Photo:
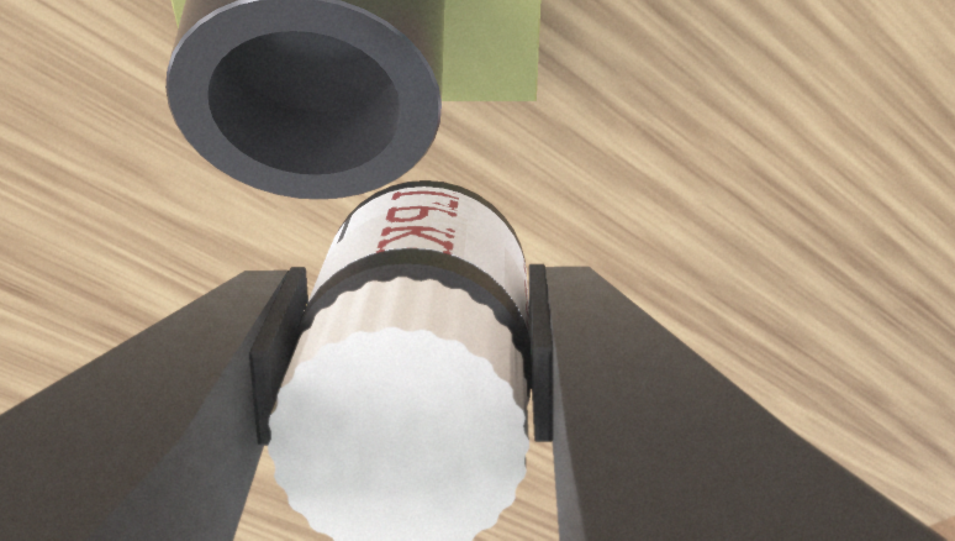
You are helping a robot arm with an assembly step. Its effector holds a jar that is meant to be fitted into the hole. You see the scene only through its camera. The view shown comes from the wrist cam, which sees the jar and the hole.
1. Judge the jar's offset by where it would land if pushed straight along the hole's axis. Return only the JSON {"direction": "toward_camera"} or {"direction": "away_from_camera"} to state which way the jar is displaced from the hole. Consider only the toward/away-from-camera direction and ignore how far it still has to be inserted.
{"direction": "away_from_camera"}
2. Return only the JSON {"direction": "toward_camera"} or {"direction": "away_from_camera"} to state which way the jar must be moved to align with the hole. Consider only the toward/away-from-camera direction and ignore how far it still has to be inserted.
{"direction": "toward_camera"}
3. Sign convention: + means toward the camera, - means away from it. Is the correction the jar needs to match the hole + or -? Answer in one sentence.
The correction is +.
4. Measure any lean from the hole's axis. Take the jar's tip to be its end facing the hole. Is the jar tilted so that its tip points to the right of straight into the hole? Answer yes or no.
yes
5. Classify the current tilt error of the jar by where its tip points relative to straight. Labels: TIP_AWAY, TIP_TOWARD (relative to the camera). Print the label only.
TIP_AWAY
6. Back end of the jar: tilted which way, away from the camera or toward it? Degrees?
Toward the camera, 29°
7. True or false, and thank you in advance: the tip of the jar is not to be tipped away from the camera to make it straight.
True
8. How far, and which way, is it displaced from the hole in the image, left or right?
18 mm right
